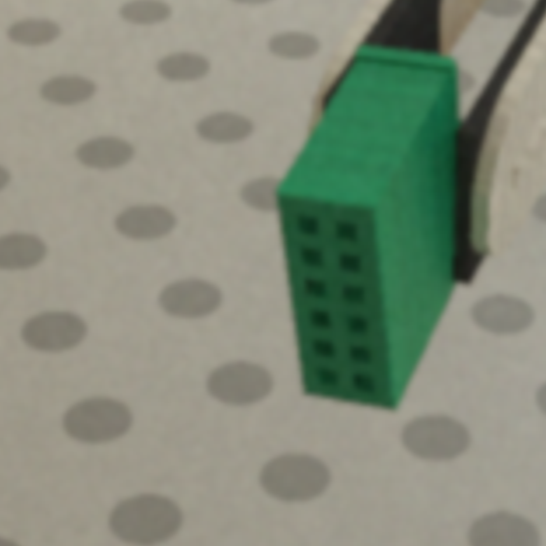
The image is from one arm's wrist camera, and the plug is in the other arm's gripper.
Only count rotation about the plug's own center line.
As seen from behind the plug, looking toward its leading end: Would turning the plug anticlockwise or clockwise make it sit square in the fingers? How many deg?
5° anticlockwise

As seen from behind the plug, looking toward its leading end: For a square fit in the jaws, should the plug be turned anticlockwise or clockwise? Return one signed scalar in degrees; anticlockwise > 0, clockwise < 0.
5

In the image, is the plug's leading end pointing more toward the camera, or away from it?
Toward
